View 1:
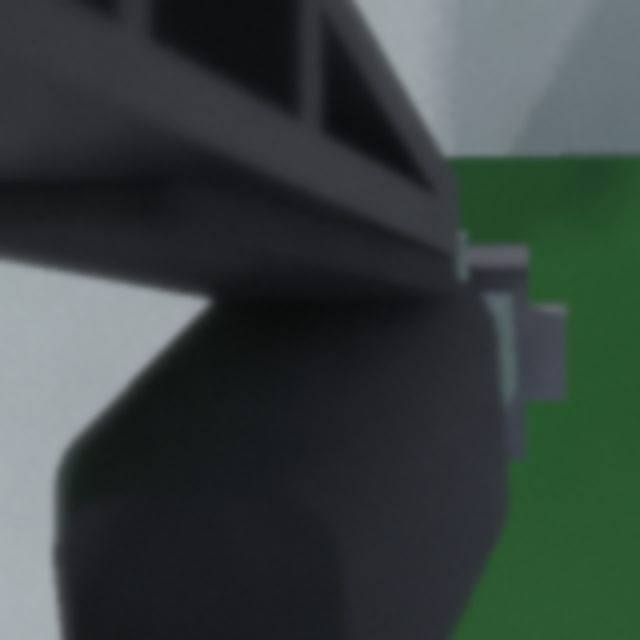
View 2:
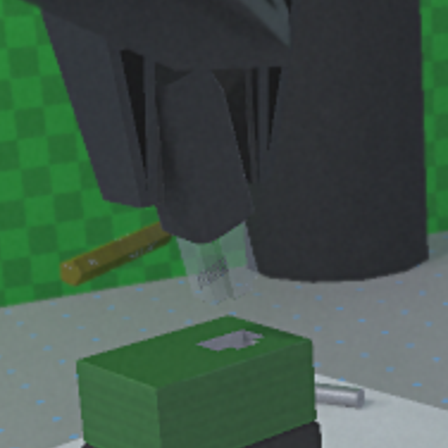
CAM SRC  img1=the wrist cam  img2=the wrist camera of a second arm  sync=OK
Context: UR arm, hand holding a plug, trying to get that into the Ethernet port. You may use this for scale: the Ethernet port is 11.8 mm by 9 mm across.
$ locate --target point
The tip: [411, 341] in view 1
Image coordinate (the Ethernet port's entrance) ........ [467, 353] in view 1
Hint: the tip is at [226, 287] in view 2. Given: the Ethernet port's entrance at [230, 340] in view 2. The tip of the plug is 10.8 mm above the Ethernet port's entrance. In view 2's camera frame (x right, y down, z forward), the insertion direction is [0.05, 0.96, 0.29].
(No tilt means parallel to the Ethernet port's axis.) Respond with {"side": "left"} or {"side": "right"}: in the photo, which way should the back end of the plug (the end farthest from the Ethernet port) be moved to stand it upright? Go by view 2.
{"side": "right"}
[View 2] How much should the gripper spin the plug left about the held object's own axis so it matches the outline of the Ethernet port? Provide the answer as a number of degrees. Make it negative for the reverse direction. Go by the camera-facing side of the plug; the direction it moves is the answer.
0.7
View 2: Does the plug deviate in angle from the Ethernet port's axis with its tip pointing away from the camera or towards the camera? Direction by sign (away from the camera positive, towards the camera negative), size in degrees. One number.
15.8
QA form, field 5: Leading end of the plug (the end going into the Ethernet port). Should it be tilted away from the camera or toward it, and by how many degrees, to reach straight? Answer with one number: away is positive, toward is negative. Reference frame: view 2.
-15.8°
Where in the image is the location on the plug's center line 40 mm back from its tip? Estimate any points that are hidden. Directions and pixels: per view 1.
[241, 585]
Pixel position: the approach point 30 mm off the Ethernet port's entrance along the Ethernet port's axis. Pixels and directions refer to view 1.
[293, 320]
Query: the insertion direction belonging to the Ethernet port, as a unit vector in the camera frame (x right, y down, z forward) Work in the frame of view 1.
[0.24, 0.00, 0.97]
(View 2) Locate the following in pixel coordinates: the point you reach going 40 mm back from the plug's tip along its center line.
[175, 102]
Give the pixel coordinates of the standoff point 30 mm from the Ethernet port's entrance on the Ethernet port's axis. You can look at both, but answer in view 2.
[219, 190]
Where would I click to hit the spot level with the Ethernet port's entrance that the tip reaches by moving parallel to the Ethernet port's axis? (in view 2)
[230, 339]
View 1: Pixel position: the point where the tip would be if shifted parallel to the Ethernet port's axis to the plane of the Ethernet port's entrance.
[466, 352]
